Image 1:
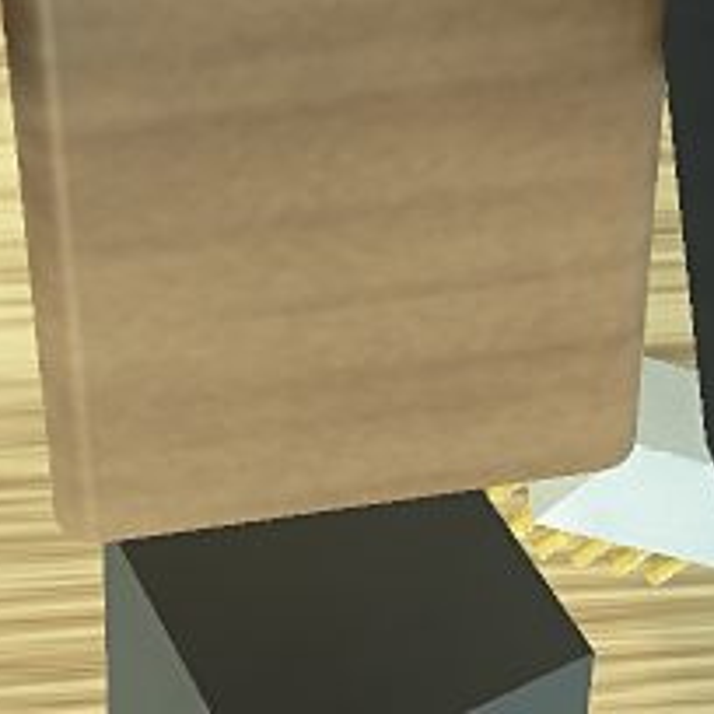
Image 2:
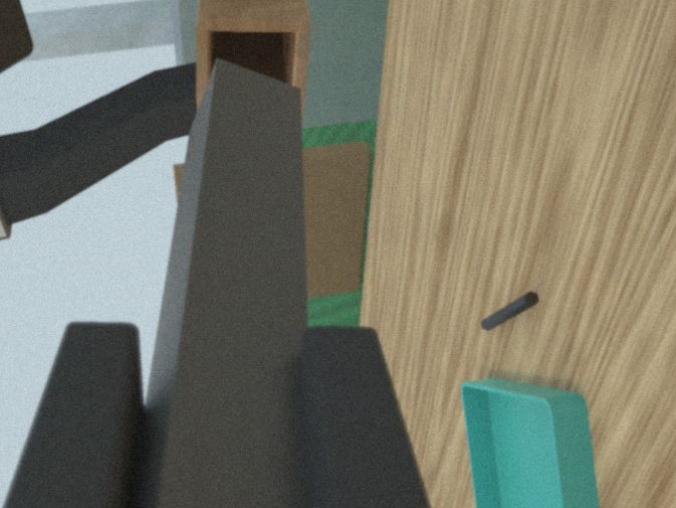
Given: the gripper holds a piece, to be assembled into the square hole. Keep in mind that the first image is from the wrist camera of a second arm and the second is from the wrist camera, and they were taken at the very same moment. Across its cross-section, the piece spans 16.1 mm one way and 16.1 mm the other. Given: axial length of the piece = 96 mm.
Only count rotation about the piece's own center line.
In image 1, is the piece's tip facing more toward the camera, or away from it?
Toward
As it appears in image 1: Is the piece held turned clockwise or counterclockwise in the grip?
Counterclockwise
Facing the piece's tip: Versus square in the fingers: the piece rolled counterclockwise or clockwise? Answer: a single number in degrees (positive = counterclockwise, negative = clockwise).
+19
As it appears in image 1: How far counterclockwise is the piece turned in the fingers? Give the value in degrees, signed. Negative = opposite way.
+19
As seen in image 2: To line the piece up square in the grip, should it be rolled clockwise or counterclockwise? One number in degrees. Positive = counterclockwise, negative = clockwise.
+19
